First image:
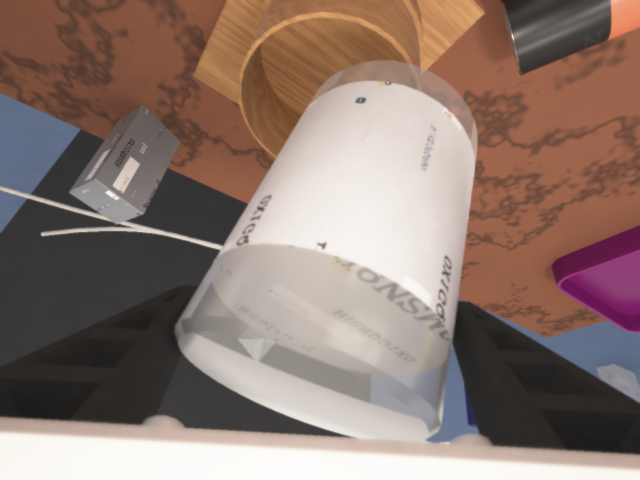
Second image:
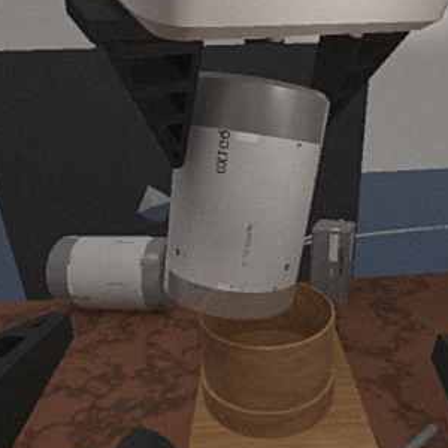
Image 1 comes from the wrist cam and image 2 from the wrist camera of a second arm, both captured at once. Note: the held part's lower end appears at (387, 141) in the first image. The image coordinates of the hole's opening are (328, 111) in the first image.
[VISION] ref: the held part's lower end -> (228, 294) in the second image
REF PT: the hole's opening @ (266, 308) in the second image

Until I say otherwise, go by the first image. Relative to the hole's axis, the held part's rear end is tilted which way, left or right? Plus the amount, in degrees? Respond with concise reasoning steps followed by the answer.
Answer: Leading end at (387, 141)
50 mm back along its center line: (349, 247)
If it were straight, that would be at (384, 255)
The difference has a component of 35.5 px left
At about 3.48 px/mm, that's 35.5 / 3.48 = 10.2 mm
Its rear end leans asin(10.2 / 50) = 12° that way, so its leading end points right
Final answer: 12 degrees left
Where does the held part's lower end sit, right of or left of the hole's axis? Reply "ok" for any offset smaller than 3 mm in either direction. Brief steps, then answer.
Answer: Leading end at (387, 141), hole at (328, 111)
Gap along the axis ≈ 16.9 mm
Pushed straight in, it lands at (388, 113)
Its miss has a component of 59.5 px right
Scale that way ≈ 2.54 px/mm
Offset = 59.5 / 2.54 = 23.4 mm
Final answer: Right
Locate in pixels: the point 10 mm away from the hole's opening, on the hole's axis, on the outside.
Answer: (325, 127)
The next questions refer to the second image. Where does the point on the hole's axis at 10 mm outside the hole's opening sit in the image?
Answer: (265, 291)
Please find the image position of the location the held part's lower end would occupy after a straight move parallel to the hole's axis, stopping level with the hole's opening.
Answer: (230, 323)
